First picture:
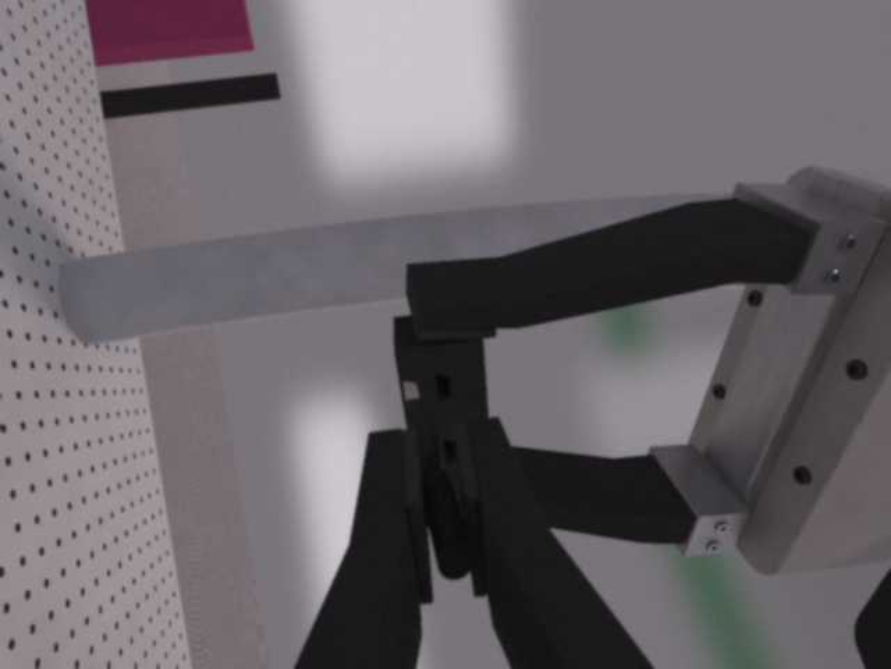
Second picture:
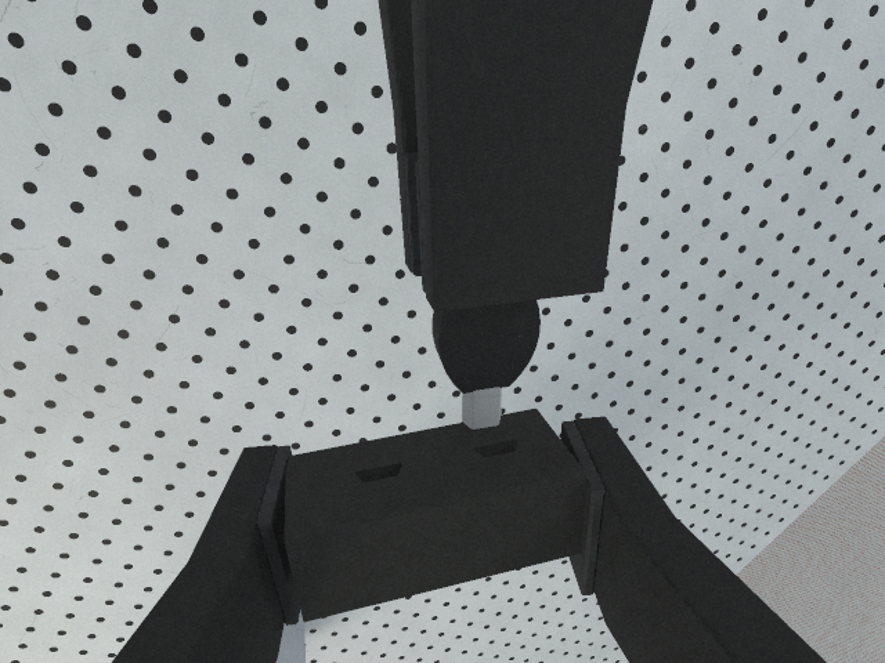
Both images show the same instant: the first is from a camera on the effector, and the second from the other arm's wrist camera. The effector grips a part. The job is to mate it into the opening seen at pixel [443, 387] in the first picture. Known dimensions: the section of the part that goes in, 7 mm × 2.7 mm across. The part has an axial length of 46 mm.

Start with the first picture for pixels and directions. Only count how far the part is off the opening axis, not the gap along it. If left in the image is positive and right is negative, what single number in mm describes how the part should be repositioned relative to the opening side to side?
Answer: -7.4 mm
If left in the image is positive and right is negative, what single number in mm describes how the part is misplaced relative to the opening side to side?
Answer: +7.4 mm
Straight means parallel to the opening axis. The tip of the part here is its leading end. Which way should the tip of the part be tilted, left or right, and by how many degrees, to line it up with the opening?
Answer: Right, 6 degrees
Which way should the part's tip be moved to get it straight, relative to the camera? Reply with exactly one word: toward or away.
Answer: toward
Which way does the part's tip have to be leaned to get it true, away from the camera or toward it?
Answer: Toward
